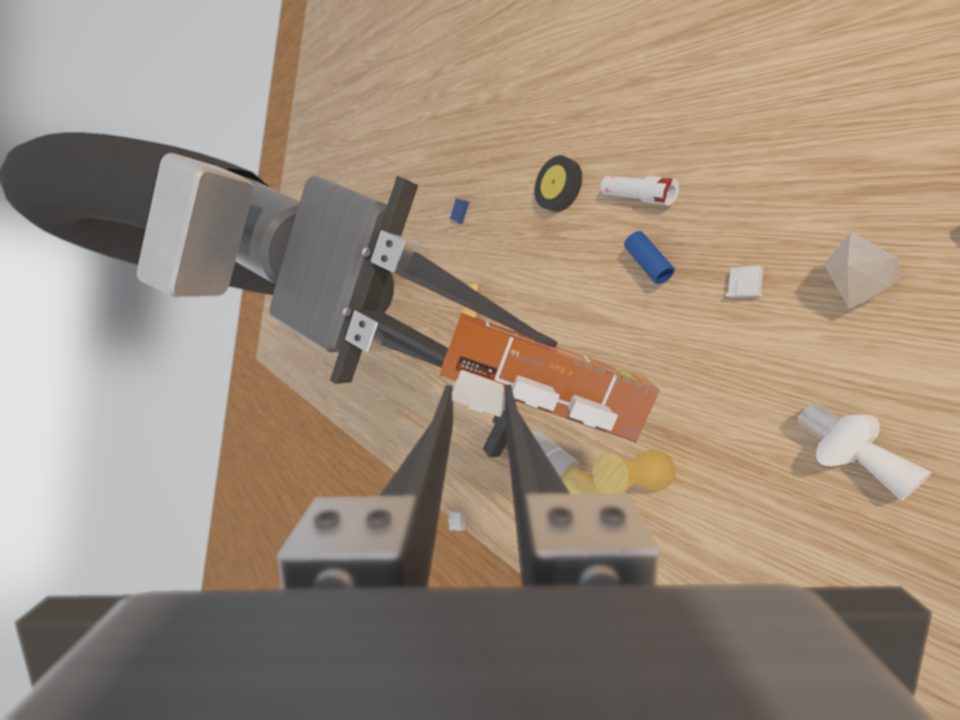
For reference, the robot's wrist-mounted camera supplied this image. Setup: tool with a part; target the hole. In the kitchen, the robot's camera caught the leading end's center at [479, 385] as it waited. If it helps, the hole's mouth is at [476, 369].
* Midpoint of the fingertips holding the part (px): [479, 400]
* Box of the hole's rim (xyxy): [454, 355, 498, 383]
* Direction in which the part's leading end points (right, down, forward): [0.01, -0.22, 0.97]
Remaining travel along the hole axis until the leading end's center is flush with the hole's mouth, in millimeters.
Unclear from nearly end-on: about 11 to 34 mm. A look from the side would help.
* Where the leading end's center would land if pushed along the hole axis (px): [480, 368]
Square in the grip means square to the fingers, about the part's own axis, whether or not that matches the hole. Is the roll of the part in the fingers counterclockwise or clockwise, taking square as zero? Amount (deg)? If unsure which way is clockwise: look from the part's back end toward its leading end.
21° clockwise
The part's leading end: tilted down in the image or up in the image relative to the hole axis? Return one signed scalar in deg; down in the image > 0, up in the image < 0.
0
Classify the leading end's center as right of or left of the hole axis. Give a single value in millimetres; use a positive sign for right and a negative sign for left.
+1.6
